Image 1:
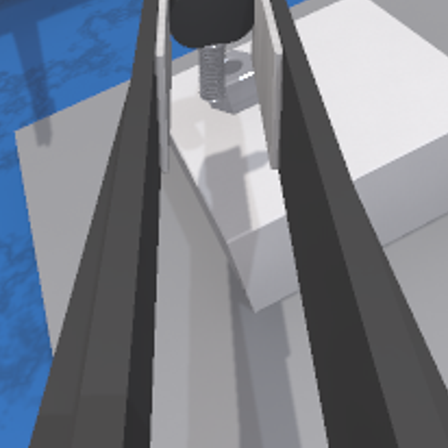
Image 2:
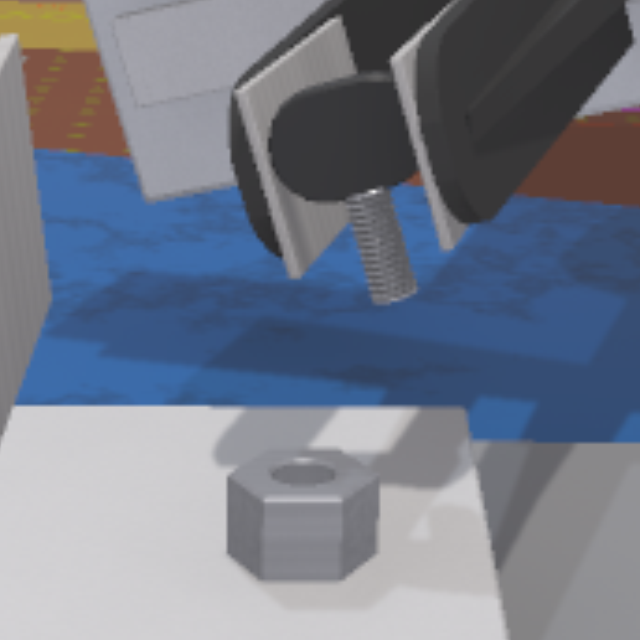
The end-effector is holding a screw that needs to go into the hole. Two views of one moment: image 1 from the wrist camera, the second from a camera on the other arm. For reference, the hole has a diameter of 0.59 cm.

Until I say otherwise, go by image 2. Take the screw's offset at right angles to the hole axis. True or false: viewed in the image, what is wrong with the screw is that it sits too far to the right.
True

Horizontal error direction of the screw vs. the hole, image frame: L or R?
R

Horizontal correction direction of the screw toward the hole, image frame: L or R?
L

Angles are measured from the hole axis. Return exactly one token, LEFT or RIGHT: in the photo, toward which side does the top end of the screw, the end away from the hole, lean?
LEFT

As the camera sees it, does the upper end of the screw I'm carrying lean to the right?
No

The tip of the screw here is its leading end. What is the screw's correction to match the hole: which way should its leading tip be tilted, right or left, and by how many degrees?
Left, 16.5 degrees

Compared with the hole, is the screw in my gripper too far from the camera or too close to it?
It's too far from the camera.

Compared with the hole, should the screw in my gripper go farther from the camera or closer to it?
It should go closer to the camera.

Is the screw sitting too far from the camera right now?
Yes
